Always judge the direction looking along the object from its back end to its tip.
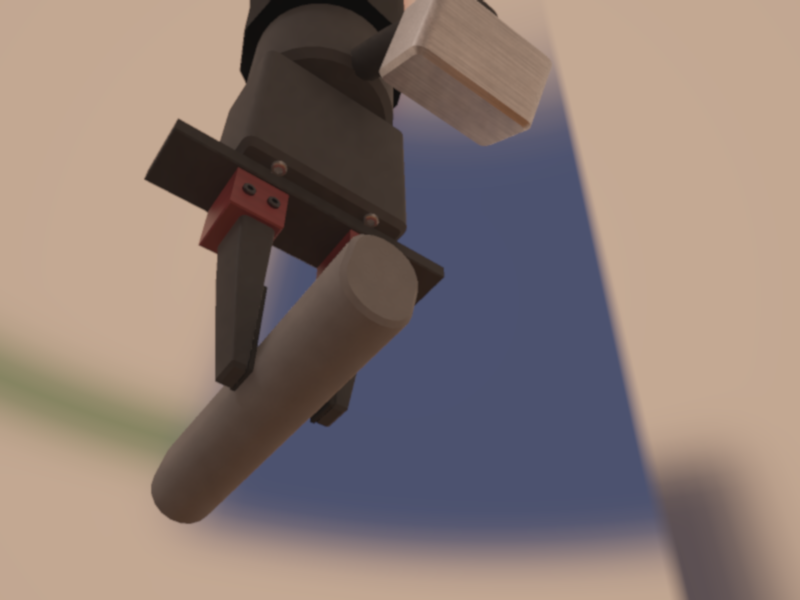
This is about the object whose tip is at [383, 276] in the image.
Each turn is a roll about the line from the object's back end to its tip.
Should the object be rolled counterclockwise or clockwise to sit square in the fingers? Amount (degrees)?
clockwise, 12°
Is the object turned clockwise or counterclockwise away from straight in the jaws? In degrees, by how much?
counterclockwise, 12°
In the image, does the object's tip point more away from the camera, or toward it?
toward
